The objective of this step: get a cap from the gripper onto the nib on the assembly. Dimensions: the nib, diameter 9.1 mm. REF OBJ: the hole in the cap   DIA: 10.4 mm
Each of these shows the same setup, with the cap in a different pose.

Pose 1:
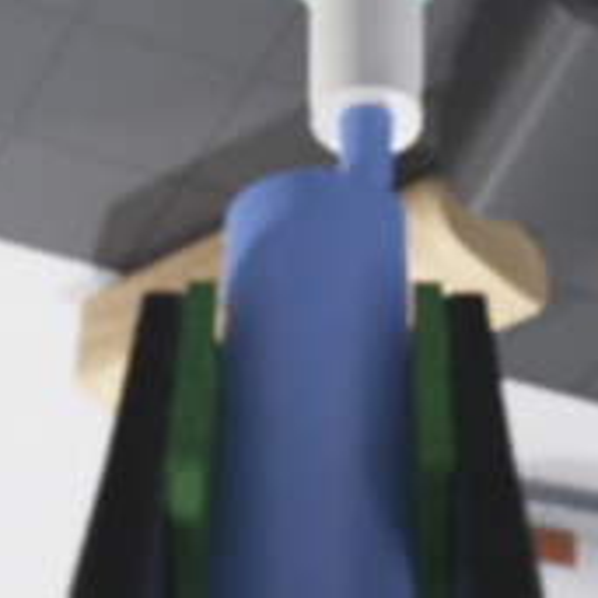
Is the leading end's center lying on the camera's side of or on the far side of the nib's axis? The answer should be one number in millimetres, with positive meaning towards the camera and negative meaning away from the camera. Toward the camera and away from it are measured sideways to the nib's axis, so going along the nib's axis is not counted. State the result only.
1.8
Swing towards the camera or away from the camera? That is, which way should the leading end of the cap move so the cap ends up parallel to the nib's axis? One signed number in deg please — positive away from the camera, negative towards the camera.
0
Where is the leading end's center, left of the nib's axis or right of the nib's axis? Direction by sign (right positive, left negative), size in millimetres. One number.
-3.6
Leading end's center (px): (317, 222)
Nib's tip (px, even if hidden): (367, 235)
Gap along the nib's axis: 0.2 mm

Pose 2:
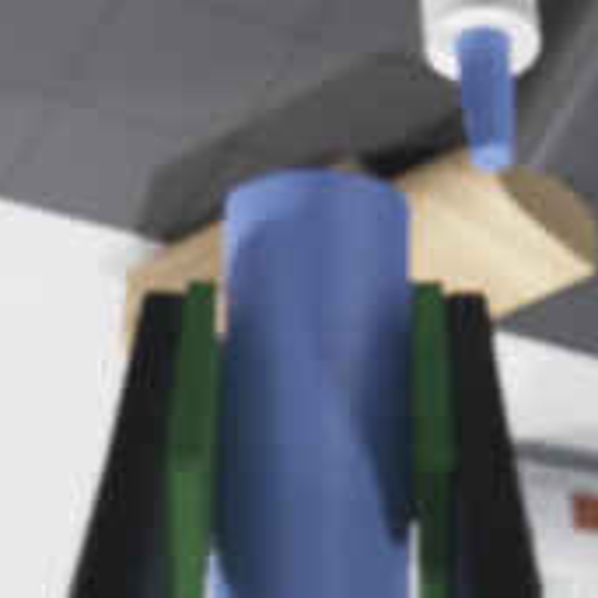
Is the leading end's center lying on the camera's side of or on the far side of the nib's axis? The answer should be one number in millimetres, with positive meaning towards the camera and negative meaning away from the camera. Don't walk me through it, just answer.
-2.1
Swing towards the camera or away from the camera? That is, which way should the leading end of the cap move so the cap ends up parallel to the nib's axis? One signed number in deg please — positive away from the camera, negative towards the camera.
15
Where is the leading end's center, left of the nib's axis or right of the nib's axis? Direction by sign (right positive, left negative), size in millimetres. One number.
-12.3
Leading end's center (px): (318, 203)
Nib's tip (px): (492, 157)
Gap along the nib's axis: 1.7 mm

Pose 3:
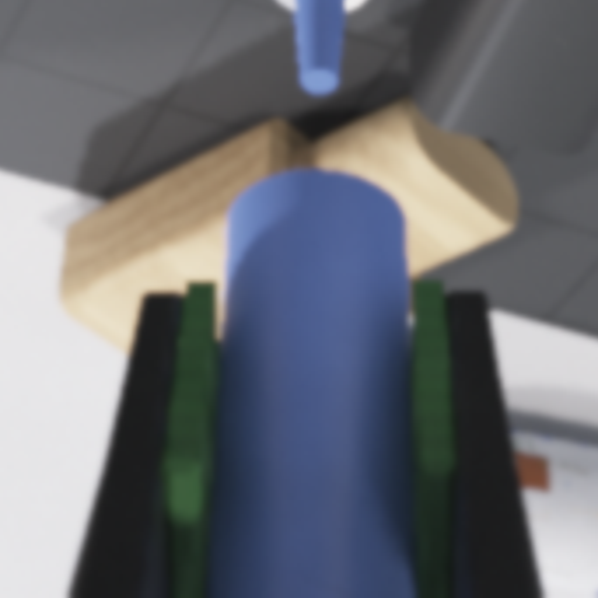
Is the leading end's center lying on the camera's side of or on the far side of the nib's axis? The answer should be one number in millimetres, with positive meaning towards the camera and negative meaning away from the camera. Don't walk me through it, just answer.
0.0
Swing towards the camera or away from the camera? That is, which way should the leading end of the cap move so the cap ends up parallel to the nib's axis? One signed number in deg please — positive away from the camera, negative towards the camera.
0
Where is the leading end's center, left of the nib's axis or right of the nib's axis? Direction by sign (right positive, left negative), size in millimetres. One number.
0.0
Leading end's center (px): (317, 222)
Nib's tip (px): (319, 81)
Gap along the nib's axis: 12.8 mm

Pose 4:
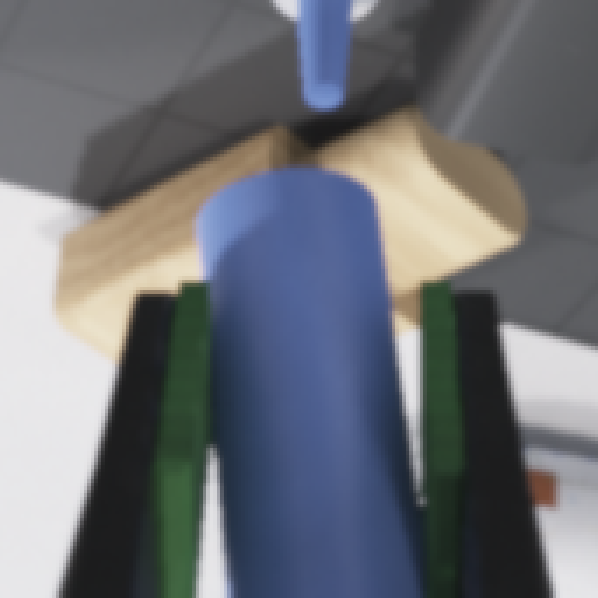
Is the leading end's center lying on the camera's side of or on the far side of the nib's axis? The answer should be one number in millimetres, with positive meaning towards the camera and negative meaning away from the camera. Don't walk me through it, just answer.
-4.6
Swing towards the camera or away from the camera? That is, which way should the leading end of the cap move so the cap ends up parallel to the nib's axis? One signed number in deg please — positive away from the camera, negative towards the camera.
7
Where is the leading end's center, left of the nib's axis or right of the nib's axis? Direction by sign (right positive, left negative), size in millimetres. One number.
-2.4
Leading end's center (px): (288, 213)
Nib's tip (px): (324, 95)
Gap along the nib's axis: 6.8 mm

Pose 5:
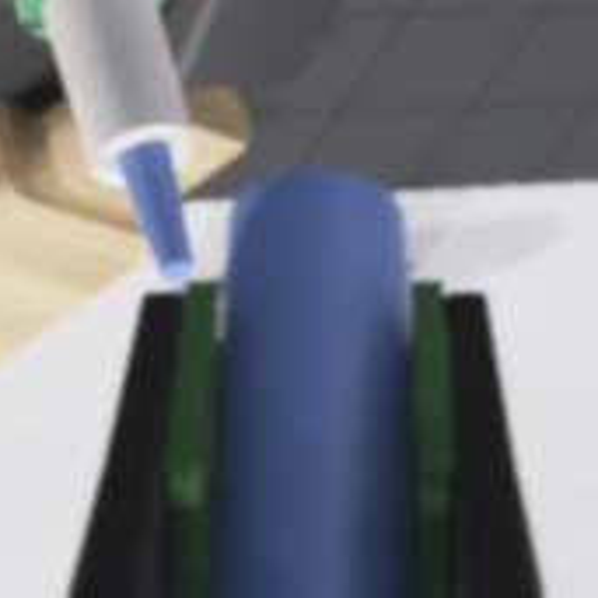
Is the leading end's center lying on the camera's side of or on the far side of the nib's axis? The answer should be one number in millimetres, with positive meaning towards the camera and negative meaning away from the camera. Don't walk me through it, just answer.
8.7
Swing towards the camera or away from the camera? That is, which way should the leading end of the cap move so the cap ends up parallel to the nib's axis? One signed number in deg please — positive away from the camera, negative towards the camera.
-11
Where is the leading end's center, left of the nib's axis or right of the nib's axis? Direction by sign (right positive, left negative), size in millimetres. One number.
10.7
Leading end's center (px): (317, 222)
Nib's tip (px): (178, 271)
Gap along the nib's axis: 4.4 mm

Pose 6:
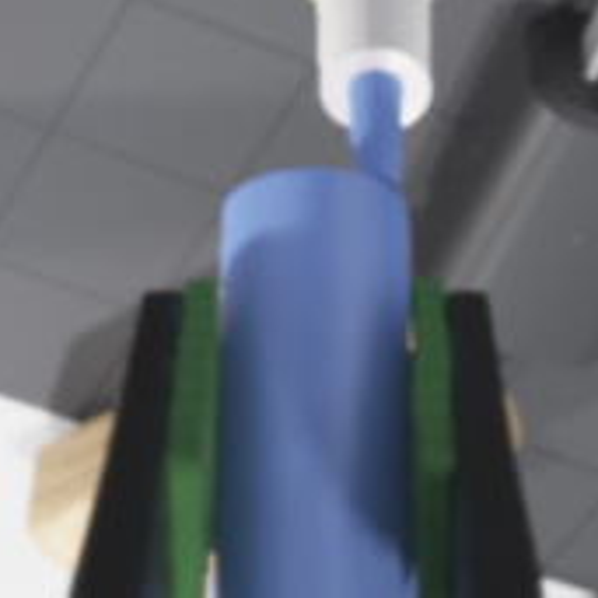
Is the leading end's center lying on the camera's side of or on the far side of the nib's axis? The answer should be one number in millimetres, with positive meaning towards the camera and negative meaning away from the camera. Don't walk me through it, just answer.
0.2
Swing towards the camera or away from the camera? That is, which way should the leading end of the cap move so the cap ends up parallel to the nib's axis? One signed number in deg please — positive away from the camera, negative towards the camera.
18
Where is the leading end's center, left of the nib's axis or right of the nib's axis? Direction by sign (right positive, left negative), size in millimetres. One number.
-4.4
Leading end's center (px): (315, 208)
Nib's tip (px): (377, 189)
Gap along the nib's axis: 2.0 mm

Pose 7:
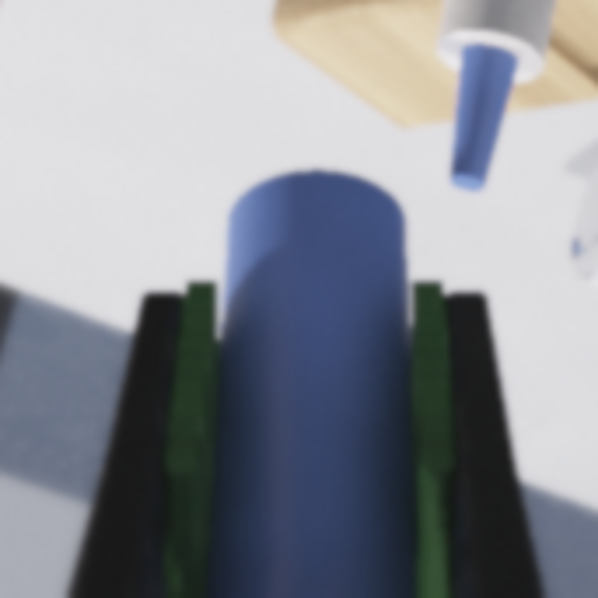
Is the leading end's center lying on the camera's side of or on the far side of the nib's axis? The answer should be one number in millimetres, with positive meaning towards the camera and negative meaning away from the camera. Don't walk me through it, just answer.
0.8
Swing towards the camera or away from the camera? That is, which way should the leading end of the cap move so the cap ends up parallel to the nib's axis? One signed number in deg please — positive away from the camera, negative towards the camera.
-16
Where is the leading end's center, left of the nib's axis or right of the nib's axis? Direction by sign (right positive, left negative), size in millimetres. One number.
-10.0
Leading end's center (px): (317, 222)
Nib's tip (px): (466, 183)
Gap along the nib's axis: 5.6 mm

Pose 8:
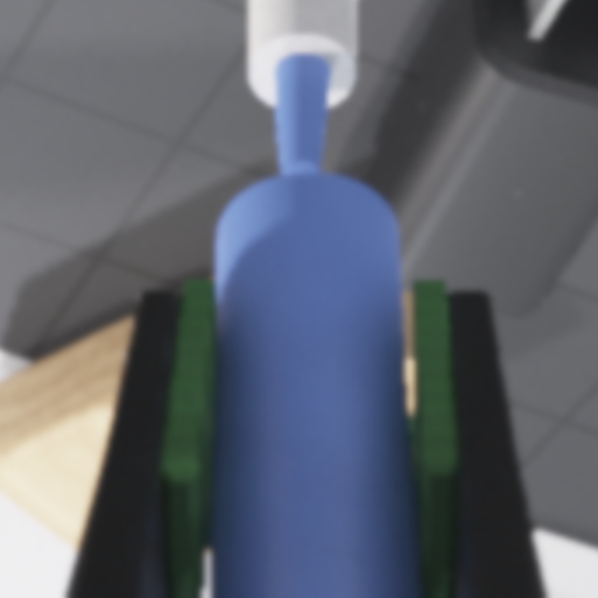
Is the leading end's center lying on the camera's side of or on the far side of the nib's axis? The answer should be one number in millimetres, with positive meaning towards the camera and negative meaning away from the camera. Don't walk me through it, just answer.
-1.7
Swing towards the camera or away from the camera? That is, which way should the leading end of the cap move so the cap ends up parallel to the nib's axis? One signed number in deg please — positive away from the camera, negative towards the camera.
-1
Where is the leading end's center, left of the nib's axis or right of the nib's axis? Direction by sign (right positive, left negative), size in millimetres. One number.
0.6
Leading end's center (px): (307, 233)
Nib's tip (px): (300, 173)
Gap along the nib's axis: 4.2 mm
